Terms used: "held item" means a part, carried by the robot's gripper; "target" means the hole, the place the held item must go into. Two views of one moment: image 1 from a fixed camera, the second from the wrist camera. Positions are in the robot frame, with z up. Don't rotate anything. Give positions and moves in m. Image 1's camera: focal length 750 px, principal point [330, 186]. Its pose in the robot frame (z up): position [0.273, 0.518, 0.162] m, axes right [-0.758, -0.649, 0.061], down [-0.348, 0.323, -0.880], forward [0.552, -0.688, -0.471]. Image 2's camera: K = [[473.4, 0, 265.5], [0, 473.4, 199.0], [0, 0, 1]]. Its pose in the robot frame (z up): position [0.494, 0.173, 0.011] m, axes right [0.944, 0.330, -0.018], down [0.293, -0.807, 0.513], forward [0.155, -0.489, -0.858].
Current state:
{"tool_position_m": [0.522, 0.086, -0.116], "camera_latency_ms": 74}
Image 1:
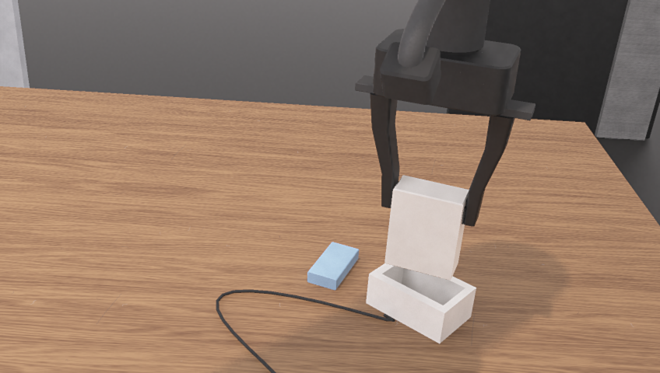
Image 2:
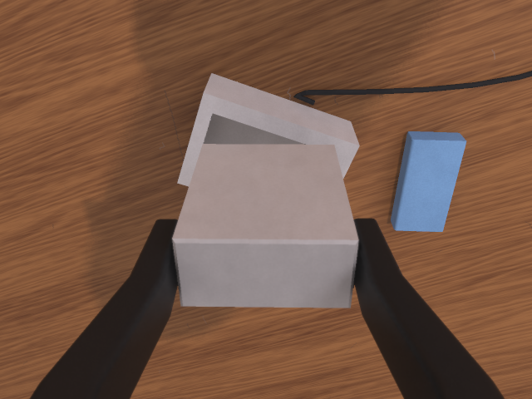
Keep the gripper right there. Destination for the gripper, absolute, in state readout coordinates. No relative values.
[0.522, 0.086, -0.116]
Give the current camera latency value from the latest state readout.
74 ms
